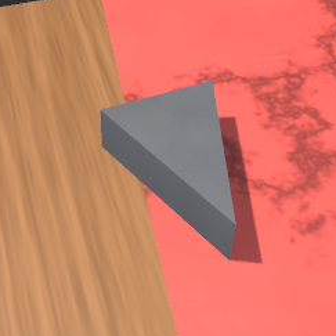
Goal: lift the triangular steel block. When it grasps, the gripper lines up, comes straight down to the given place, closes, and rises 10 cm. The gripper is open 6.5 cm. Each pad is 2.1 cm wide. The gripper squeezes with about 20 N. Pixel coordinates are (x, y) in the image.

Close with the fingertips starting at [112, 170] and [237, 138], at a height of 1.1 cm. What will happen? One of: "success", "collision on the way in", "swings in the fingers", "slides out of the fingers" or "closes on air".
success
